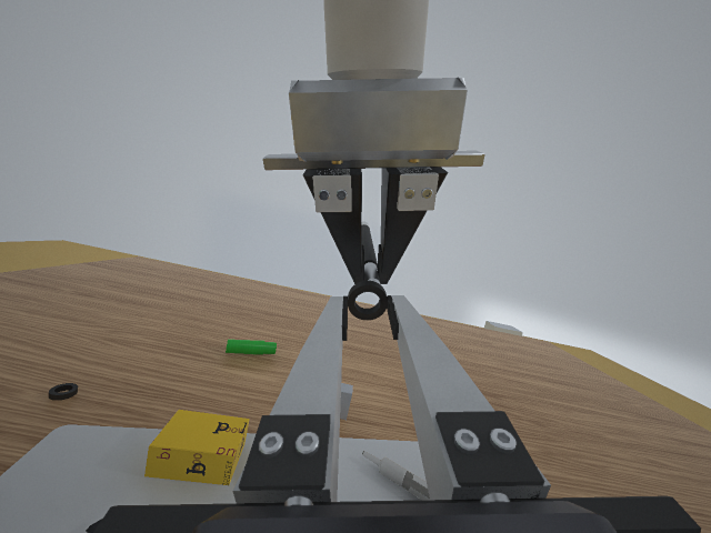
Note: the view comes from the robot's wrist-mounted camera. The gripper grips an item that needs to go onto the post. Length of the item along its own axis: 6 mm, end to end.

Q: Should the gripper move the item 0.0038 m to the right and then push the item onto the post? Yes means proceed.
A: Yes. It's already straight, so go ahead.
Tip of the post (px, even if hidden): (372, 286)
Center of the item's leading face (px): (367, 297)
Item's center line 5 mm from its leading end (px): (367, 302)
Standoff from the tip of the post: 0.0129 m
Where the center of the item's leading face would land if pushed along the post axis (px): (365, 286)
